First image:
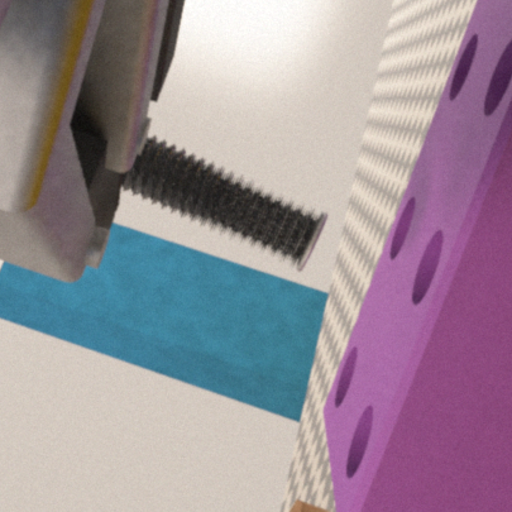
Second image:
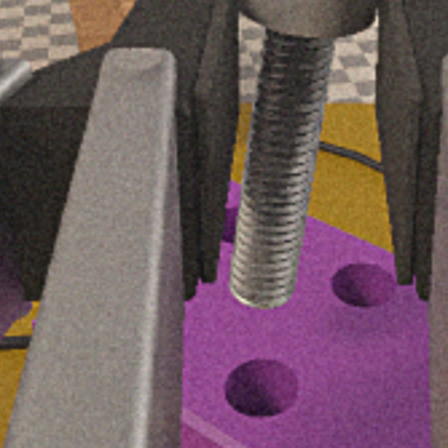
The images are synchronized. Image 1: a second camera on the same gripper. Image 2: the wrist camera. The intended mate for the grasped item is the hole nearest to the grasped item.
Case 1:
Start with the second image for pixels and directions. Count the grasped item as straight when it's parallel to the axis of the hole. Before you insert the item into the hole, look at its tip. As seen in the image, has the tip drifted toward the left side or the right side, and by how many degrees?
The left side, 7 degrees

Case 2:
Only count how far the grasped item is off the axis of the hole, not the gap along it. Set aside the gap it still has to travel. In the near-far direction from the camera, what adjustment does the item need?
Move it nearer the camera.

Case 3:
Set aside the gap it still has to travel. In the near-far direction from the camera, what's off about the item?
It's too far from the camera.

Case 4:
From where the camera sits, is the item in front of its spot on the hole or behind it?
behind
